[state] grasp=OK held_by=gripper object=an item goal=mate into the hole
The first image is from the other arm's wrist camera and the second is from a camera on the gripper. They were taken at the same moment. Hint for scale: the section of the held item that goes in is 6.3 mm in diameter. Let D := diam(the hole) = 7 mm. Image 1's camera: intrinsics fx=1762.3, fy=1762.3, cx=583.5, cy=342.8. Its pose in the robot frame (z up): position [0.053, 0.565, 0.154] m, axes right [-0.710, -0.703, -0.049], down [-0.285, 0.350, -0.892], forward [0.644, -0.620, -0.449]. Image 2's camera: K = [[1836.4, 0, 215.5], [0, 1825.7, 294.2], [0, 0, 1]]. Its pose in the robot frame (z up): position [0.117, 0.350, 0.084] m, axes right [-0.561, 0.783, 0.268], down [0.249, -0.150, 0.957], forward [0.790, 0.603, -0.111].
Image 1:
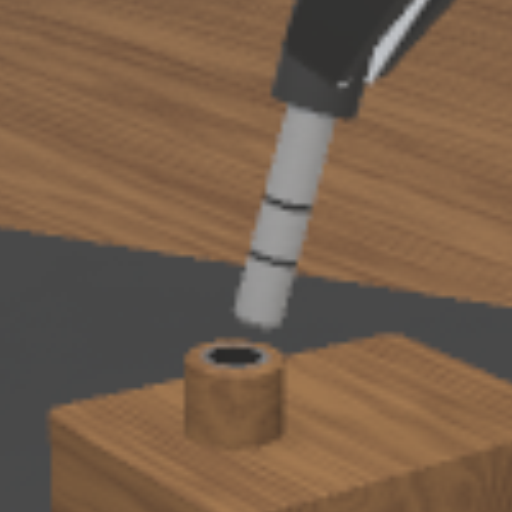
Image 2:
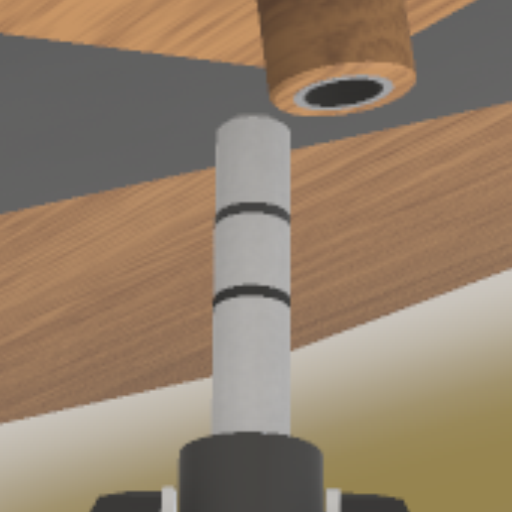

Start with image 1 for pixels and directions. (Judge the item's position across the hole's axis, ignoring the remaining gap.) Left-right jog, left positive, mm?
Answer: 3 mm
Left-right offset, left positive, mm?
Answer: -3 mm
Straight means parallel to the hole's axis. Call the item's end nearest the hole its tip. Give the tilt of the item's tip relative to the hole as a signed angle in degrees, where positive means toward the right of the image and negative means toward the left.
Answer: -13°
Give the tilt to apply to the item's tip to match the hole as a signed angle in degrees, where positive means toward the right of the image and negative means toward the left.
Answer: +13°
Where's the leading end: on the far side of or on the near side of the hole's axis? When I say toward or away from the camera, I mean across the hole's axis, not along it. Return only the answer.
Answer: Far side
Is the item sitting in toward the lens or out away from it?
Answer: out
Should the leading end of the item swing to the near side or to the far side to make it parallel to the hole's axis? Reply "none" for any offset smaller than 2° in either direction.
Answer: Far side
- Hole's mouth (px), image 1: [235, 356]
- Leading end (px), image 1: [255, 323]
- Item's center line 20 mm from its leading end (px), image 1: [293, 179]
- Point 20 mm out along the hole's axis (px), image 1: [238, 205]
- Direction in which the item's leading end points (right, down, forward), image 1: [-0.29, 0.93, 0.22]
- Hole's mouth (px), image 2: [343, 92]
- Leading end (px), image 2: [253, 125]
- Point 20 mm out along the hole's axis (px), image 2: [374, 317]
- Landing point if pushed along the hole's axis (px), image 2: [250, 104]
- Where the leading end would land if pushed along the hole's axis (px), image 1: [255, 337]
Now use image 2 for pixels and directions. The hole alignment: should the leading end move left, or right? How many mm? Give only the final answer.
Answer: 8 mm right
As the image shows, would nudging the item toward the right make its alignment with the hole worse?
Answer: No
